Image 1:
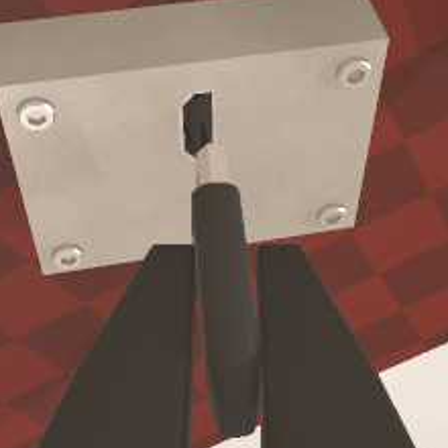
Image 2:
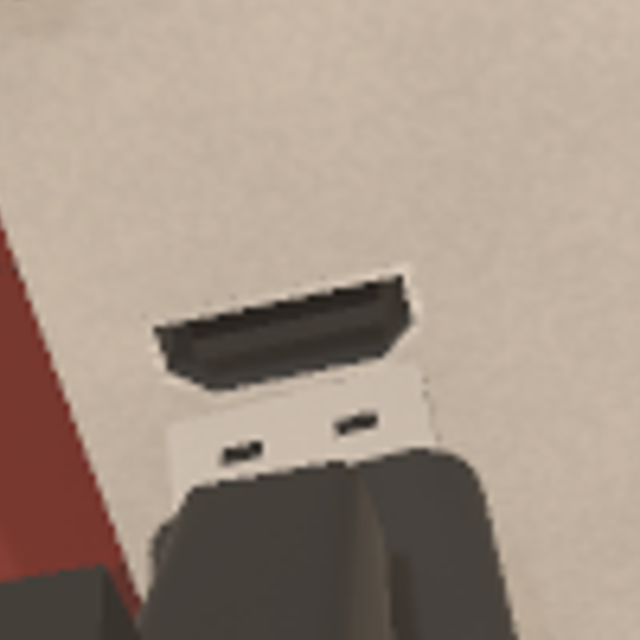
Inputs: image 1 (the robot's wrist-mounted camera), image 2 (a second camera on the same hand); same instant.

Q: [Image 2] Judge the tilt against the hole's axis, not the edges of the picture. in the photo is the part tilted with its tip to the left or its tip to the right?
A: left
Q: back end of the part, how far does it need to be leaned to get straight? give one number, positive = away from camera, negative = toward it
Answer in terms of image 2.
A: -4°
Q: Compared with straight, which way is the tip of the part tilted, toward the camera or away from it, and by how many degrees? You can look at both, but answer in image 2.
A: Toward the camera, 4°
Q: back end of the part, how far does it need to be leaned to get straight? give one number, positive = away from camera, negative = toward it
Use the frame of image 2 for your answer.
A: -4°
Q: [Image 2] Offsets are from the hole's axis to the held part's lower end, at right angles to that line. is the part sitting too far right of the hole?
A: yes
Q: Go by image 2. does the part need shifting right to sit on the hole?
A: no
